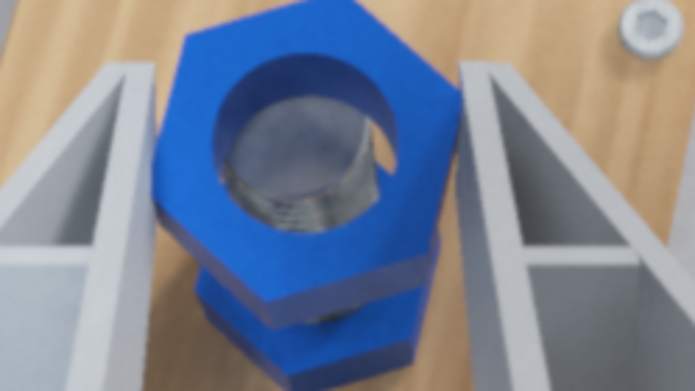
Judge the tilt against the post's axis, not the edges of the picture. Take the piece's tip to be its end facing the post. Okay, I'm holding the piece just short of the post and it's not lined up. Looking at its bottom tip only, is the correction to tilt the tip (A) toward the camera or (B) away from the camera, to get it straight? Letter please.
A
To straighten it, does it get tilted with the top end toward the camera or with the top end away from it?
Top away
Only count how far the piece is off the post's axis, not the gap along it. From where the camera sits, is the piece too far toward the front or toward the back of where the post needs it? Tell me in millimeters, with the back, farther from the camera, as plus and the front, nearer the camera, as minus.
-5.4 mm
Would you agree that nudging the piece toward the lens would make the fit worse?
Yes
